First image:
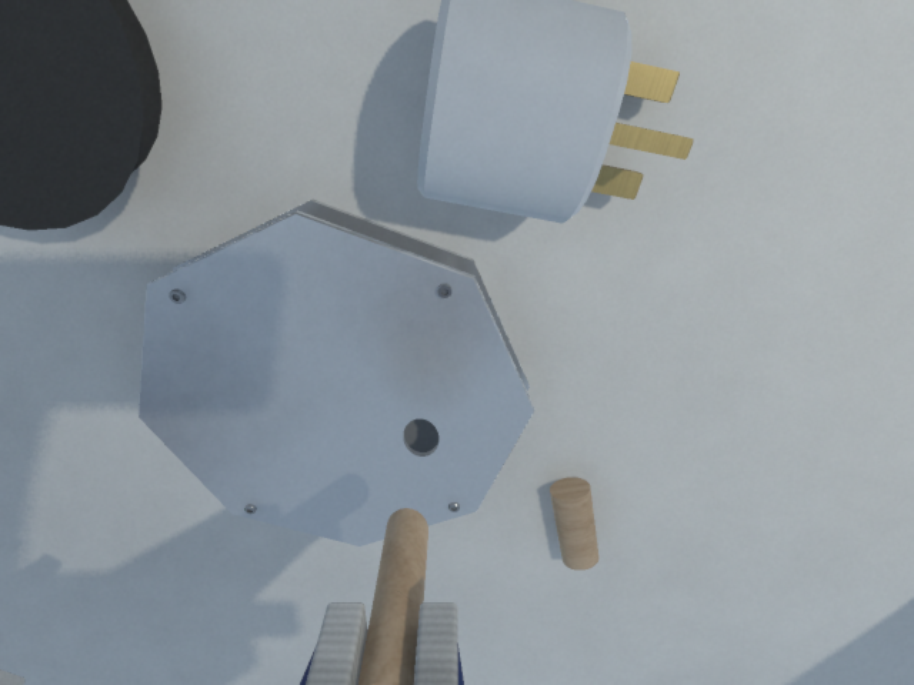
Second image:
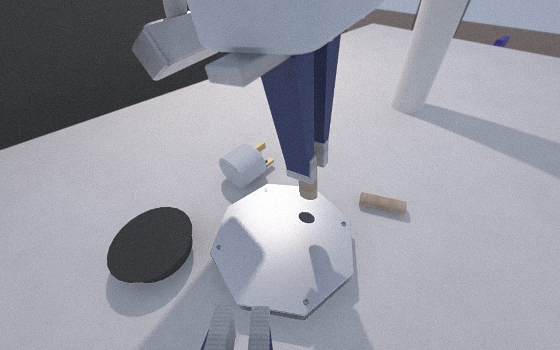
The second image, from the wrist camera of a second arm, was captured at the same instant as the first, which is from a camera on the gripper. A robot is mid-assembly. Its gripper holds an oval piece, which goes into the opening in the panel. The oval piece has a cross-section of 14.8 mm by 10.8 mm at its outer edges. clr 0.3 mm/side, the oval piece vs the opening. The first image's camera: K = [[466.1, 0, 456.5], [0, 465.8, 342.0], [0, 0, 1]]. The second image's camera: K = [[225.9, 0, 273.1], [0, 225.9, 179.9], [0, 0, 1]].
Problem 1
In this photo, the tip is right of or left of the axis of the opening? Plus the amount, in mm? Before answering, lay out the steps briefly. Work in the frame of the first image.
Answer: Tip at [407, 530], opening at [421, 438]
Gap along the axis ≈ 34.1 mm
Pushed straight in, it lands at [418, 440]
Its miss has a component of 1.9 px left
Scale that way ≈ 3.15 px/mm
Offset = 1.9 / 3.15 = 0.6 mm
So: 0.6 mm left

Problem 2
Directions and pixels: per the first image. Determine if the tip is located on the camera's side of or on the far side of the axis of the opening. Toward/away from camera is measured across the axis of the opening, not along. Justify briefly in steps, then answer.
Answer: The first image: tip at [407, 530], opening at [421, 438]
The second image: tip at [308, 194], opening at [306, 217]
Let g be the gap along the axis, d the offset away from the first image's camera, and s the offset to the right in the first image
s ≈ -0.6 mm
In the first image it looks 23.2 mm out along the axis: 0.65 g + 0.76 d = 23.2
In the second image it looks 17.9 mm out along the axis: 0.55 g - 0.46 d + 0.69 s = 17.9
Solving: g = 34.3 mm, d = 1.2 mm
So: far side

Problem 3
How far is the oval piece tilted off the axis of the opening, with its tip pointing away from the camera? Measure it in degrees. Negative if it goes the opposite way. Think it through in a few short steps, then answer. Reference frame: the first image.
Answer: Tip at [407, 530]
30 mm back along its center line: [392, 649]
If it were straight, that would be at [391, 656]
The difference has a component of 6.6 px towards the camera
At about 2.79 px/mm, that's 6.6 / 2.79 = 2.4 mm
Its rear end leans asin(2.4 / 30) = 5° that way, so its tip points away from the camera
So: 5
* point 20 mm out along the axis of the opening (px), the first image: [415, 485]
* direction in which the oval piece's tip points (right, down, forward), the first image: [0.00, -0.41, 0.91]
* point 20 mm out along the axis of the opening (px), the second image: [307, 203]
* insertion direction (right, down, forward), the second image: [0.08, 0.68, 0.73]
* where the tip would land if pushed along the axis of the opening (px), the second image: [307, 218]

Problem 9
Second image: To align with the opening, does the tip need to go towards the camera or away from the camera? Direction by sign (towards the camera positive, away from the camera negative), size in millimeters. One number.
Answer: -1.2

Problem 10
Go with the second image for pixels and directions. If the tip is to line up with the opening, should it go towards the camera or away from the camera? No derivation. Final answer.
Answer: away
